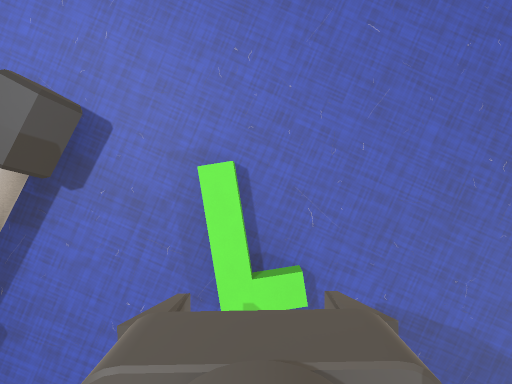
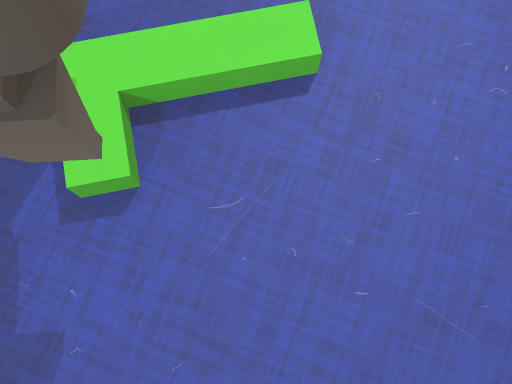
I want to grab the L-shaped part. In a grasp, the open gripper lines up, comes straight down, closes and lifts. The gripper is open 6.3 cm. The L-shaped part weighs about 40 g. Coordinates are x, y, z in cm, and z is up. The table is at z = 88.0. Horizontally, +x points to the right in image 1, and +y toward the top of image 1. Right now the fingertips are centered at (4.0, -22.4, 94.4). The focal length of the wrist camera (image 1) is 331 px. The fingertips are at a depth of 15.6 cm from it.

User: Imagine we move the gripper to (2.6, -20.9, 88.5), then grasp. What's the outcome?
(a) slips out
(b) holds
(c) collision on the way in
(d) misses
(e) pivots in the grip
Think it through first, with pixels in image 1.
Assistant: Open fingertips: (186, 252) and (284, 251)
Their height above the table: 0.5 cm
Way in: clear.
The fingers overlap it by 1.1 cm from their tips.
Width at the pads: 2.3 cm
Once gripped, the pads press on it head-on.
Weight: about 40 g
Center of mass: (241, 251), 0.6 cm horizontally from the middle of where it's gripped
The pads can hold that.
Answer: b
